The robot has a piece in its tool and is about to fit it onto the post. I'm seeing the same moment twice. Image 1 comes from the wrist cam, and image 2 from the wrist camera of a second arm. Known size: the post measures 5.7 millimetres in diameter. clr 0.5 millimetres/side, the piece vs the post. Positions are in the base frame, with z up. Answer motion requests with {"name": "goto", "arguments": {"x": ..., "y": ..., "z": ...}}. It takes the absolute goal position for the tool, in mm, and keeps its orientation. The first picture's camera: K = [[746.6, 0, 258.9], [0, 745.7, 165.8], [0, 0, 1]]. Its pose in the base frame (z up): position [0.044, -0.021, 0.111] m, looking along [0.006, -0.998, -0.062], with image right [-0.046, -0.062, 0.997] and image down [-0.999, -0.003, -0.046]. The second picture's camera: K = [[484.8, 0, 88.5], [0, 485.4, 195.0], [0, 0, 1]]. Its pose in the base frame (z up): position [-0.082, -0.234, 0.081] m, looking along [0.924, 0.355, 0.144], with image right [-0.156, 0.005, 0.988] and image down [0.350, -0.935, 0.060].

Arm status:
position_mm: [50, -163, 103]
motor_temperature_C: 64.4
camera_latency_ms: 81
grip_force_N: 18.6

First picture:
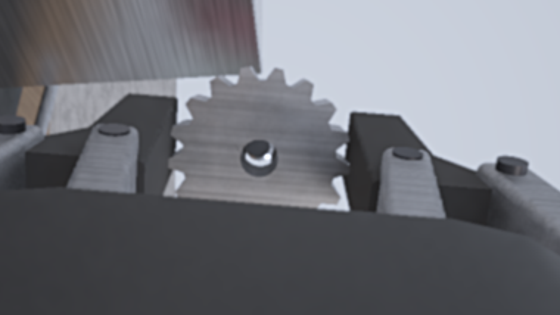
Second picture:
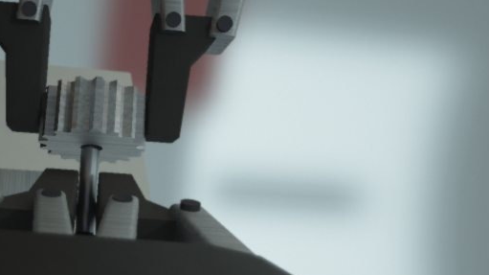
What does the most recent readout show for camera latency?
81 ms
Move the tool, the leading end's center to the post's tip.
{"name": "goto", "arguments": {"x": 50, "y": -163, "z": 103}}
